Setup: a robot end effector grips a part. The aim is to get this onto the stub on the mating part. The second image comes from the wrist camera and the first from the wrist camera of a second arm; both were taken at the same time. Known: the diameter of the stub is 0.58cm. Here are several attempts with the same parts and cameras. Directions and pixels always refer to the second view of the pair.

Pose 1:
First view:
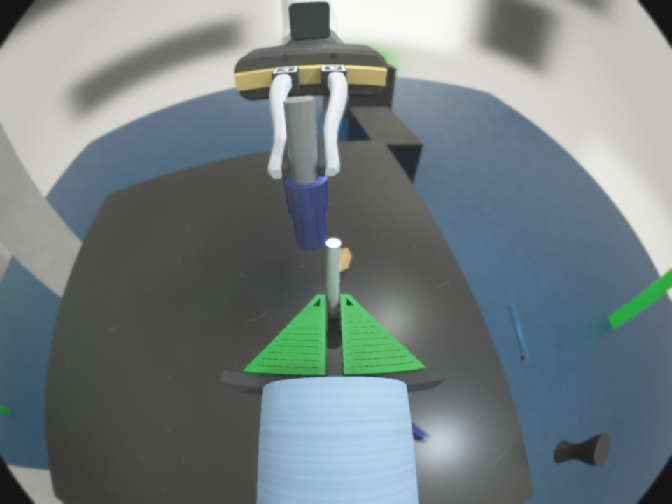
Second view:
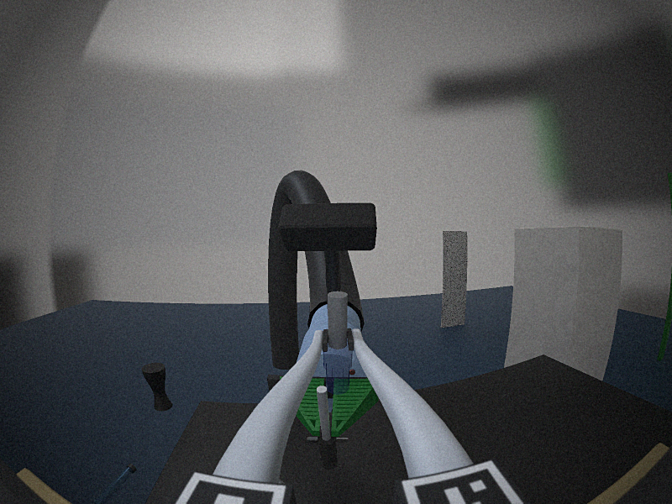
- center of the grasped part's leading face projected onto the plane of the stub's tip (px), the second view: (337, 389)
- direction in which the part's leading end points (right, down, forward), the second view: [0.00, 0.98, 0.21]

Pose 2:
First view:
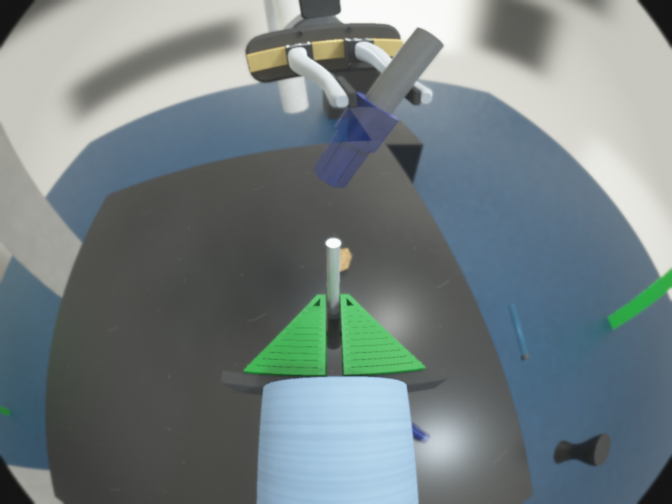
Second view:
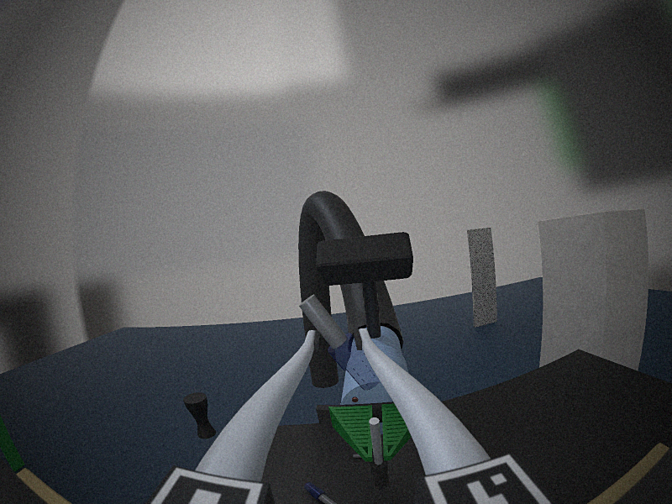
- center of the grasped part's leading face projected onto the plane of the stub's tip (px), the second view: (376, 418)
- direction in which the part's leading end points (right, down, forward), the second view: [0.59, 0.80, 0.04]
